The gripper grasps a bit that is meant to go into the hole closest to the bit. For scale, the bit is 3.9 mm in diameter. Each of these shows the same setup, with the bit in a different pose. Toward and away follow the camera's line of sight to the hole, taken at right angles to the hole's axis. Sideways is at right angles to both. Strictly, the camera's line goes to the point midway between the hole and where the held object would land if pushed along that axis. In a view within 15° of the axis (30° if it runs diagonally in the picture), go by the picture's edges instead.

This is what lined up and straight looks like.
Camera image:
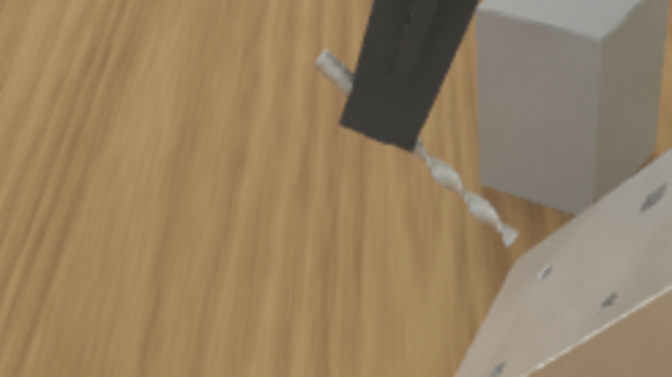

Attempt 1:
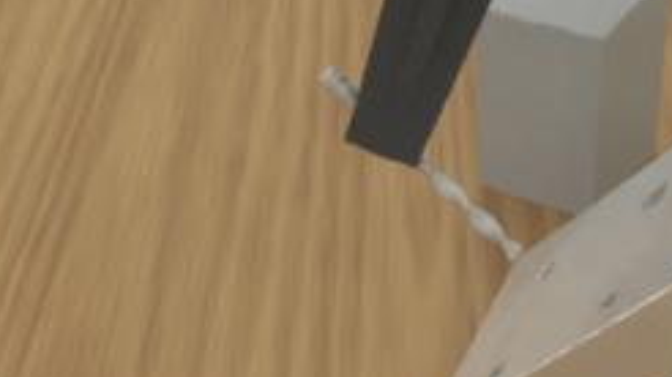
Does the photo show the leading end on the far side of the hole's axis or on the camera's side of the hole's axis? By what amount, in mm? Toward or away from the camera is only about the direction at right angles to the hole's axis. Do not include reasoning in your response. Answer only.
far side, 0.1 mm
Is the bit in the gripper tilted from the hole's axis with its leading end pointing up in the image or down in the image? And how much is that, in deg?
0 degrees
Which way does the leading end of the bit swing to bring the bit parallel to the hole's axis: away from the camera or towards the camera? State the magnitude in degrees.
towards, 1 degree
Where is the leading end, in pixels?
(516, 254)
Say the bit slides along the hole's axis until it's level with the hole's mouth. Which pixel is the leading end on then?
(541, 277)
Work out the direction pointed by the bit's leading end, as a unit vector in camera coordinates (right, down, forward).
[0.72, 0.62, 0.30]

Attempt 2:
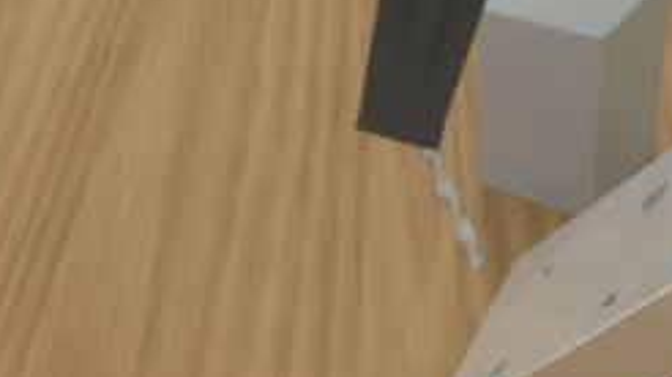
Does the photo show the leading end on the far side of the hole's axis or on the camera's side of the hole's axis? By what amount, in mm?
far side, 0.2 mm
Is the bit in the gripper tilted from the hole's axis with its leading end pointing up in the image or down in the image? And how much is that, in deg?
down, 19 degrees
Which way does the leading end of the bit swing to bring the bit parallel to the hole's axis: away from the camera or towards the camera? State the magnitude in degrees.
towards, 27 degrees
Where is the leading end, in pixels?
(476, 262)
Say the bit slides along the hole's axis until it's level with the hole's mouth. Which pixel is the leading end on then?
(518, 301)
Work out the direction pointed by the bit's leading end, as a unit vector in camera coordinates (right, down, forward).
[0.34, 0.64, 0.69]

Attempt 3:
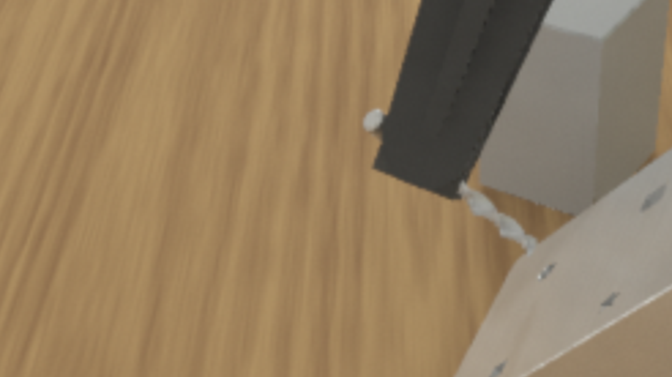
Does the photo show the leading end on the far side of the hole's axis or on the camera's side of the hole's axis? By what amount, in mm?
camera's side, 2.6 mm
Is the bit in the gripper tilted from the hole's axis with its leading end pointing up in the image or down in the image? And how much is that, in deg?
up, 3 degrees
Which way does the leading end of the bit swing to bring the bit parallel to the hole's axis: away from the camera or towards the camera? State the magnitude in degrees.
towards, 35 degrees
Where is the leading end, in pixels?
(531, 247)
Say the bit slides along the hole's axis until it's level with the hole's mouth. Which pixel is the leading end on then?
(554, 268)
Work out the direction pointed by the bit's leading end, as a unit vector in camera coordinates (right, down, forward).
[0.57, 0.31, 0.76]

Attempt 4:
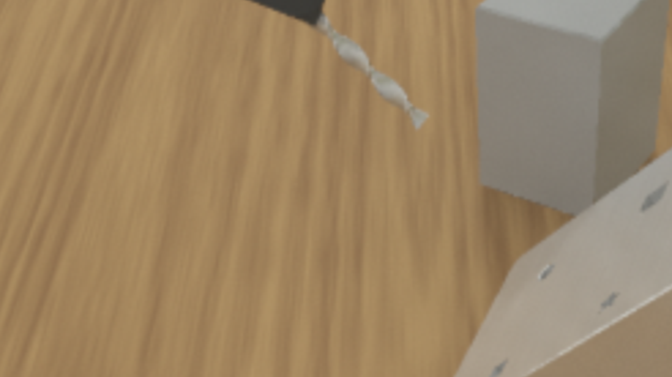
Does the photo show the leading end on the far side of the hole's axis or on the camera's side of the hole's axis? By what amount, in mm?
camera's side, 0.1 mm
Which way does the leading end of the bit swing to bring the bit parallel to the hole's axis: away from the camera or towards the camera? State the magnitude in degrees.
towards, 4 degrees
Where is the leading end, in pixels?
(422, 122)
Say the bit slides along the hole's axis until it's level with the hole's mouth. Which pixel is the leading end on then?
(561, 255)
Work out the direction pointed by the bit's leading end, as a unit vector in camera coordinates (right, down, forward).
[0.71, 0.62, 0.33]

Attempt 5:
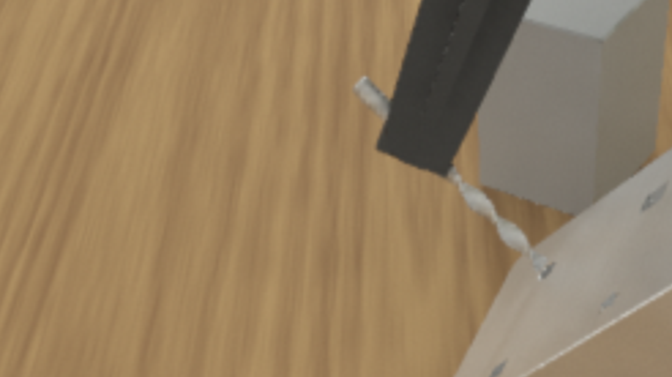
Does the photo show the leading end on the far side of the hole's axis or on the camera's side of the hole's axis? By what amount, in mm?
far side, 1.3 mm
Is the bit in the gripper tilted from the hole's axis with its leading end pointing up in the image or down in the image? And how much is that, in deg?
down, 1 degree
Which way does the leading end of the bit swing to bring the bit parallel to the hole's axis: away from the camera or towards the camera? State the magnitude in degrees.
away, 2 degrees
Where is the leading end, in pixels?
(542, 266)
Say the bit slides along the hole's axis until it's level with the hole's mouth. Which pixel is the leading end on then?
(546, 269)
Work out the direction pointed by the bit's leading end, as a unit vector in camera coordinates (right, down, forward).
[0.71, 0.66, 0.24]

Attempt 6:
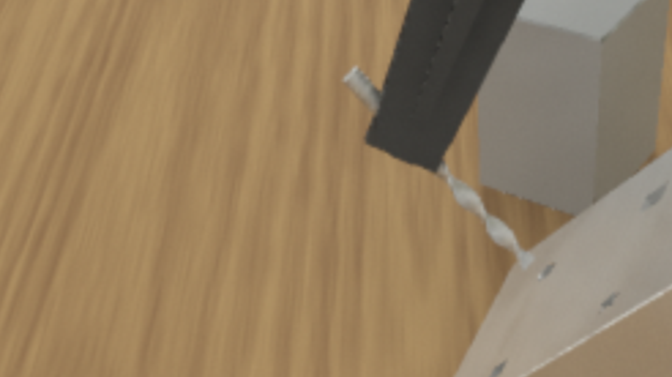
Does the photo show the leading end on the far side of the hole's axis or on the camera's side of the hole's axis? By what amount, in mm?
far side, 0.1 mm
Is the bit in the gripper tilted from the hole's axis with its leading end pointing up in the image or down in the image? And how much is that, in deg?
down, 3 degrees
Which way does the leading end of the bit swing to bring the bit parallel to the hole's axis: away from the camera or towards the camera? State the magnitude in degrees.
towards, 3 degrees
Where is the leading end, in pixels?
(529, 263)
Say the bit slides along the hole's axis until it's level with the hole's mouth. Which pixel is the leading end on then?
(542, 275)
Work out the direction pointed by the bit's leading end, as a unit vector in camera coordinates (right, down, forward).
[0.68, 0.65, 0.33]

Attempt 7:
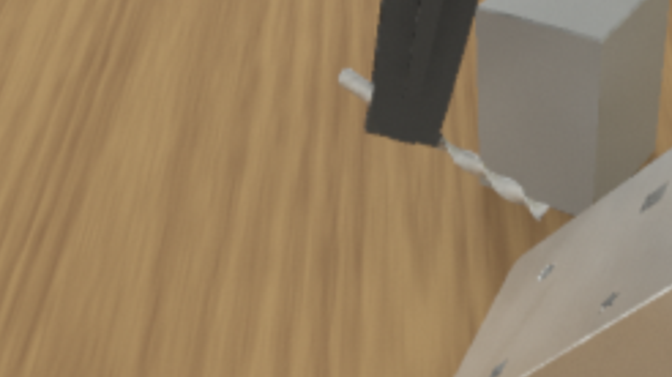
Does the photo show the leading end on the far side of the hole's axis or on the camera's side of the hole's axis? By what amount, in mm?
camera's side, 0.3 mm
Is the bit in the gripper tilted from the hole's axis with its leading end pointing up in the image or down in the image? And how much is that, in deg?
up, 9 degrees
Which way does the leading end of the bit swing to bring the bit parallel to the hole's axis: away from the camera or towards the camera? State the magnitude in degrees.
away, 25 degrees
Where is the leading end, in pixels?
(543, 213)
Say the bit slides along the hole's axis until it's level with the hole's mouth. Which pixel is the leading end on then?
(574, 242)
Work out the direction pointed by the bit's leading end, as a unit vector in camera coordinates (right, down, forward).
[0.79, 0.58, -0.18]
